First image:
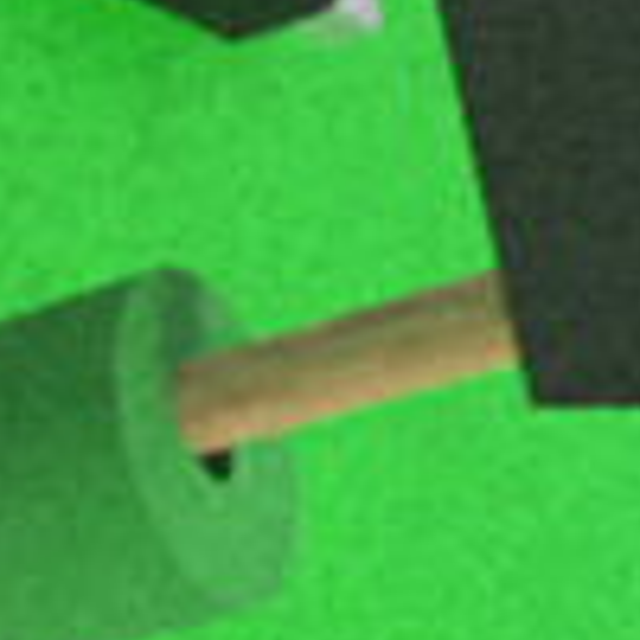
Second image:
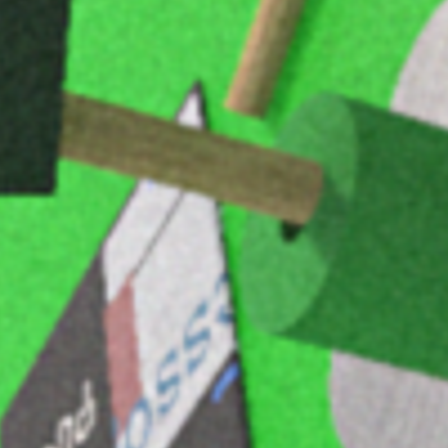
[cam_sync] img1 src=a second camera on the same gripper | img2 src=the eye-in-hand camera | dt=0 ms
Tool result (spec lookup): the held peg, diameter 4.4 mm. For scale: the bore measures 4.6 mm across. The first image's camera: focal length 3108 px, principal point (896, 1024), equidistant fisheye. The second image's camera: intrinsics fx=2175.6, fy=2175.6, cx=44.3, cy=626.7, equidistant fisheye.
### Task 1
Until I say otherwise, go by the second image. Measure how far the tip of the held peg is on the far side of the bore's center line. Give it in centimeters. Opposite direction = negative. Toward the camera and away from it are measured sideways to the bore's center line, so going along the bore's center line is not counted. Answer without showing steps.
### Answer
-0.14

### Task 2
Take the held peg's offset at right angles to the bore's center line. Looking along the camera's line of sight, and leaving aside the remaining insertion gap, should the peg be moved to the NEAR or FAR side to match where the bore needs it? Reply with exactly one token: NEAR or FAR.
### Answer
FAR

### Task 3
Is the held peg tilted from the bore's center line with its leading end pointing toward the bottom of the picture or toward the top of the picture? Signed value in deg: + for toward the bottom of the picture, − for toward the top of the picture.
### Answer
0.0
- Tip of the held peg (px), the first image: (192, 408)
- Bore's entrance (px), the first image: (210, 436)
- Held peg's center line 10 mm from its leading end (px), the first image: (381, 351)
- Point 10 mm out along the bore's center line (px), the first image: (398, 380)
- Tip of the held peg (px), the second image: (307, 192)
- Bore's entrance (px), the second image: (295, 211)
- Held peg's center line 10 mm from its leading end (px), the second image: (169, 153)
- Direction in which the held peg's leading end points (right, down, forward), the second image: [0.93, 0.18, 0.32]
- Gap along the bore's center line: 0.02 cm
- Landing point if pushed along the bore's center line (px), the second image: (309, 193)
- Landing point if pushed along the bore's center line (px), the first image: (189, 409)
